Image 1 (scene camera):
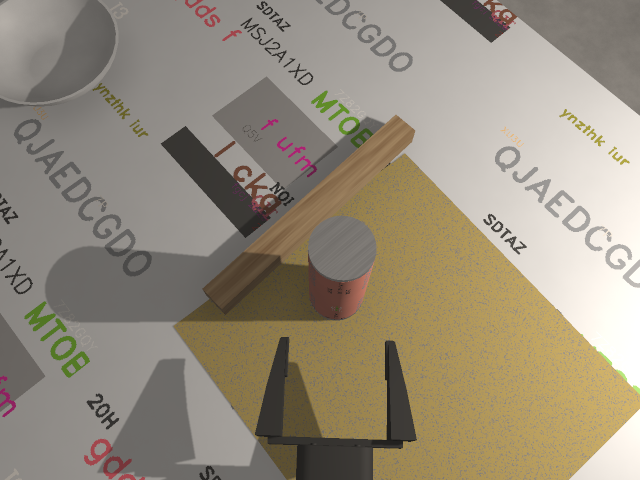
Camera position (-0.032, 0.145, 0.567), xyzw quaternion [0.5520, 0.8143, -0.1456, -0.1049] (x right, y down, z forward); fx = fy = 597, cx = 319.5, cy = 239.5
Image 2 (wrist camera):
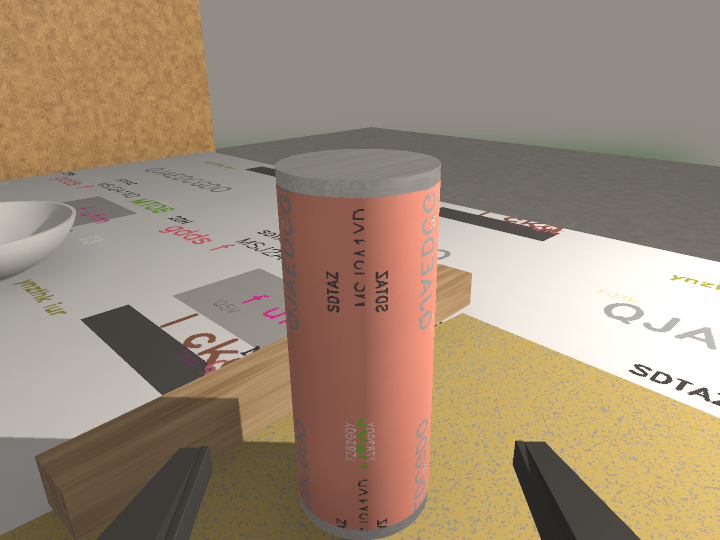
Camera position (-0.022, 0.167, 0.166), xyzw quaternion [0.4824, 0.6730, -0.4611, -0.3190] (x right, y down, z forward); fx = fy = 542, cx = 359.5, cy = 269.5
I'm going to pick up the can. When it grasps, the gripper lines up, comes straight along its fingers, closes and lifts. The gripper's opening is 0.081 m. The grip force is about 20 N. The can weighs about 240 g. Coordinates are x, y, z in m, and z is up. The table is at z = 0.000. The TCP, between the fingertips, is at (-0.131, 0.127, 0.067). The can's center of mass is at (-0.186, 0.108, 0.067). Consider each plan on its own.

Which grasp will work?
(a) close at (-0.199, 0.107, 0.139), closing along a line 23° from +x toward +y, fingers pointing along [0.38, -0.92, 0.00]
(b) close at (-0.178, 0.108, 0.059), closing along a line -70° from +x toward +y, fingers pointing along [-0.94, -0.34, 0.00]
(b)

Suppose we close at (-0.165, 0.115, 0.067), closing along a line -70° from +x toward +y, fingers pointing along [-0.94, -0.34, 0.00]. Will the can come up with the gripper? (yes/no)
no

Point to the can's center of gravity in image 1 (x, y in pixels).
(338, 273)

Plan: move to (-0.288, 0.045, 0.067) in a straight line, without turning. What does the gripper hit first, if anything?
The can

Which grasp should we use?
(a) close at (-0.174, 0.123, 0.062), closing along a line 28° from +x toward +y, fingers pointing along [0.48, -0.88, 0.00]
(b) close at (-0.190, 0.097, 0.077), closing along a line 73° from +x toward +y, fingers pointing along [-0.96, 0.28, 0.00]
(b)

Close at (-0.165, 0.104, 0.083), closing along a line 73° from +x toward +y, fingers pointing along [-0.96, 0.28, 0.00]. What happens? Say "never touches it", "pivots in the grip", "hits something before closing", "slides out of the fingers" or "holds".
slides out of the fingers

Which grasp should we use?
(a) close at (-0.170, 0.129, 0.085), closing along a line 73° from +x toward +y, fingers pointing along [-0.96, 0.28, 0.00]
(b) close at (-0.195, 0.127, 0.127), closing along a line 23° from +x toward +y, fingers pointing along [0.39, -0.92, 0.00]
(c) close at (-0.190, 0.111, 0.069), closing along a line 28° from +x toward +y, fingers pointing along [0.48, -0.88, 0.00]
(c)

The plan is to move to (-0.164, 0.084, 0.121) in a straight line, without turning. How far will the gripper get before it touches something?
About 0.065 m

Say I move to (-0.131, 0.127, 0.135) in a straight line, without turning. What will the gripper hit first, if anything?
Nothing
